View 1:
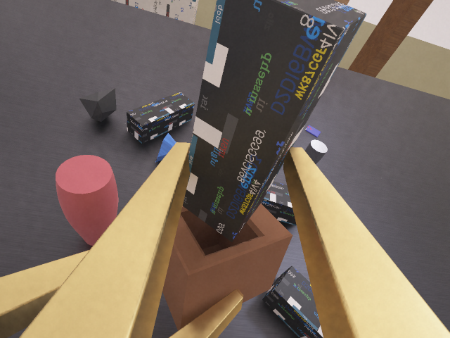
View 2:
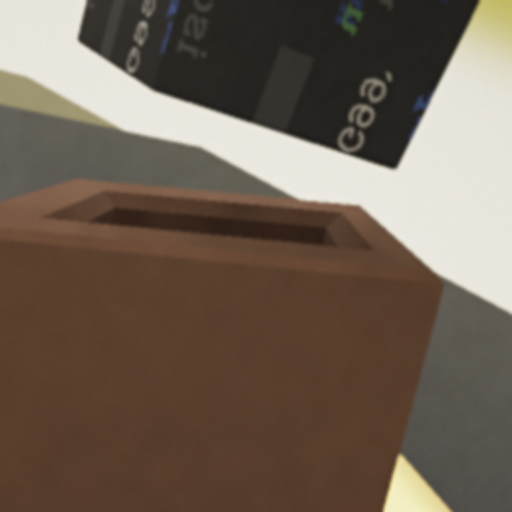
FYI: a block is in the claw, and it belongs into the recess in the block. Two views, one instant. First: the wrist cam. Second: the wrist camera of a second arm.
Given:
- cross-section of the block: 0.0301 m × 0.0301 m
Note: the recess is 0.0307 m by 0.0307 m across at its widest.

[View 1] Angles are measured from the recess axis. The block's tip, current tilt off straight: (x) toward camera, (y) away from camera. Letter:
y

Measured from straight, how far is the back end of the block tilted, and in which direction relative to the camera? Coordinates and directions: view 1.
14°, toward the camera

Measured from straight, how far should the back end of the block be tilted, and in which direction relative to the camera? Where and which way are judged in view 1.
14°, away from the camera

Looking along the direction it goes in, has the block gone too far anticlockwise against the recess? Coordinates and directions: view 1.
Yes

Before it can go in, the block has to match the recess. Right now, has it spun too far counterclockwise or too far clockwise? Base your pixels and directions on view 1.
counterclockwise

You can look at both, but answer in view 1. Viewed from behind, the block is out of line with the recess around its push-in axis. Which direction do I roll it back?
Clockwise

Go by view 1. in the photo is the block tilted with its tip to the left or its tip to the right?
left

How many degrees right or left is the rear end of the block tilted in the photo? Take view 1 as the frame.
6° right.

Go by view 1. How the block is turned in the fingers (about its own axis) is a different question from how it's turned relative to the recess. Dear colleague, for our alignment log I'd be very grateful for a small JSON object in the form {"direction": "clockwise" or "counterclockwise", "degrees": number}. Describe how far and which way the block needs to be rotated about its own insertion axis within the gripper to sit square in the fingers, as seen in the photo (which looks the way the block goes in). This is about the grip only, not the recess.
{"direction": "counterclockwise", "degrees": 31}
